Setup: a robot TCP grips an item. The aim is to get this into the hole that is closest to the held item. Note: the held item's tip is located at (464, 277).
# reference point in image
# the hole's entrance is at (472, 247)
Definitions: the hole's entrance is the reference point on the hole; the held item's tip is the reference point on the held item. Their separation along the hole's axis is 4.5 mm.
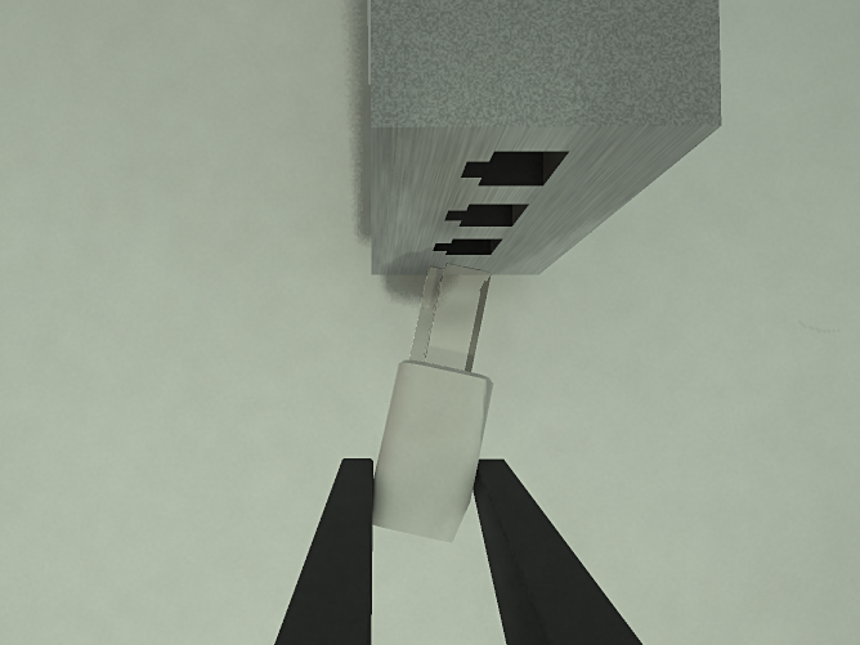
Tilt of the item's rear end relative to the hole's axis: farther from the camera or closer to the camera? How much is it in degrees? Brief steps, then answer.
If it were straight, the item would be seen about 81° from end-on
It's seen about 74° from end-on
Its rear end leans 81 - 74 = 7° closer to the camera, so its tip points farther from the camera
Answer: Closer, 7 degrees
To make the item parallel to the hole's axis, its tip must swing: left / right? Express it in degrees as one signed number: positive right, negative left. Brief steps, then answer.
Tip at (464, 277)
30 mm back along its center line: (423, 475)
If it were straight, that would be at (465, 479)
The difference has a component of 41.6 px left
At about 6.9 px/mm, that's 41.6 / 6.9 = 6.0 mm
Its rear end leans asin(6.0 / 30) = 12° that way, so its tip points right
Answer: -12
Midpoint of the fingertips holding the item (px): (422, 470)
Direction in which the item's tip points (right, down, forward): [0.22, -0.97, 0.14]
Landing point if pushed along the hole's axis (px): (464, 247)
